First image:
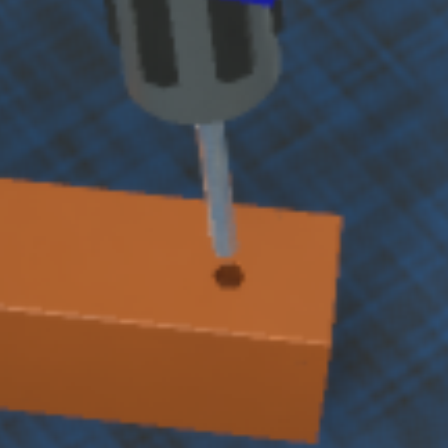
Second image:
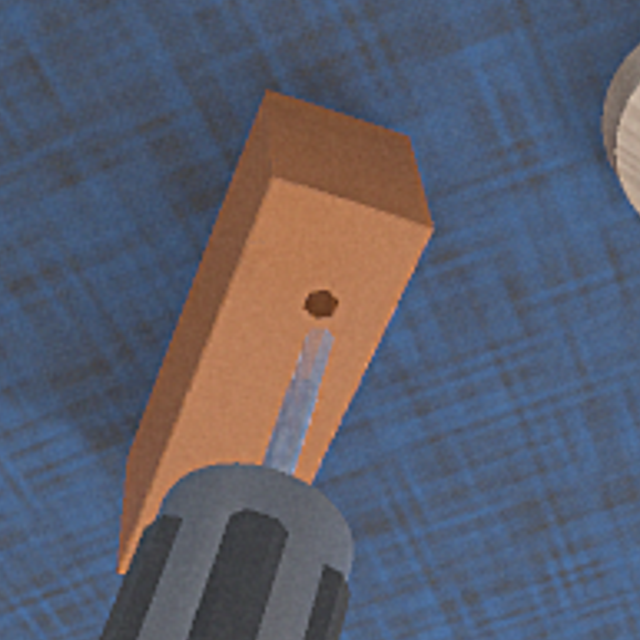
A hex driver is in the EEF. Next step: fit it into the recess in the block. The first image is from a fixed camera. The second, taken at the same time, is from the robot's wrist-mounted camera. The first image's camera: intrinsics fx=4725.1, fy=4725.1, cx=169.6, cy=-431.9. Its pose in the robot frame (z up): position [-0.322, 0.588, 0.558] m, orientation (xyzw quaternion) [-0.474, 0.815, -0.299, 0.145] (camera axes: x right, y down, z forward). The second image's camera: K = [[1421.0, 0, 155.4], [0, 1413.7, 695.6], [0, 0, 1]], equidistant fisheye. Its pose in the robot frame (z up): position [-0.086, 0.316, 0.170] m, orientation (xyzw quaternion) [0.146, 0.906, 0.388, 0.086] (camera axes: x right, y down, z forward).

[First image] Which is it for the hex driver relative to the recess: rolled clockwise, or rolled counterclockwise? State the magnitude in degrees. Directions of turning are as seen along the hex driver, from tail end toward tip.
Hard to tell from this view: probably between 12.0° clockwise and 19.0° counterclockwise. I'd look again from closer, or from another side.
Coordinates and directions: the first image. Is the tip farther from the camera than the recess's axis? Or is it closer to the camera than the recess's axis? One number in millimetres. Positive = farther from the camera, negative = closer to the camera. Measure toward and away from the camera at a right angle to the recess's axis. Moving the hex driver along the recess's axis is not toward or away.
0.1
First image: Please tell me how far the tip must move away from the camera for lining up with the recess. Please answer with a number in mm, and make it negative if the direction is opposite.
-0.1
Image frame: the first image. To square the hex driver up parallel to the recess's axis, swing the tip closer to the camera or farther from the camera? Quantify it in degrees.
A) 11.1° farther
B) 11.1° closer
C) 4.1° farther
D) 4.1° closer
A
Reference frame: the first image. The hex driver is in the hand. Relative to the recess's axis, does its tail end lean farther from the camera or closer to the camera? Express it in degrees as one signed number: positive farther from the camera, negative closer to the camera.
11.1
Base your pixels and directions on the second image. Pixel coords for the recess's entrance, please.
(321, 304)
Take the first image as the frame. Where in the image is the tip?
(225, 250)
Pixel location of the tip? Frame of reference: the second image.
(320, 336)
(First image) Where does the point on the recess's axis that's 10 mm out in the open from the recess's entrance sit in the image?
(233, 235)
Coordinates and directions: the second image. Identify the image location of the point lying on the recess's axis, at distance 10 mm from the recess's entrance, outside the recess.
(325, 350)
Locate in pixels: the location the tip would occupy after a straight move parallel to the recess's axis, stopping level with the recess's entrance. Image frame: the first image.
(222, 273)
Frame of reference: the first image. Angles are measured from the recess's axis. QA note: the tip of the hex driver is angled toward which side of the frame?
Right
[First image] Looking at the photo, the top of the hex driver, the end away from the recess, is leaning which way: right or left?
left
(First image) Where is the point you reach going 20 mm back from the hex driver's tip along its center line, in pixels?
(211, 141)
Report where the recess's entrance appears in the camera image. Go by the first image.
(229, 275)
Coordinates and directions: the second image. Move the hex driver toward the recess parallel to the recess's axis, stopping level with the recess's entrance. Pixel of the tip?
(317, 310)
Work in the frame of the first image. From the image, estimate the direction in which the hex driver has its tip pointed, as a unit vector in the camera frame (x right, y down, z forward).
[0.09, 0.77, 0.63]
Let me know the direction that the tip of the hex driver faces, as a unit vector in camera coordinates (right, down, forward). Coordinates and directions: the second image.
[0.27, -0.76, 0.59]
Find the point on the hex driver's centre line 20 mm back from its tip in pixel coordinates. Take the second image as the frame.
(283, 449)
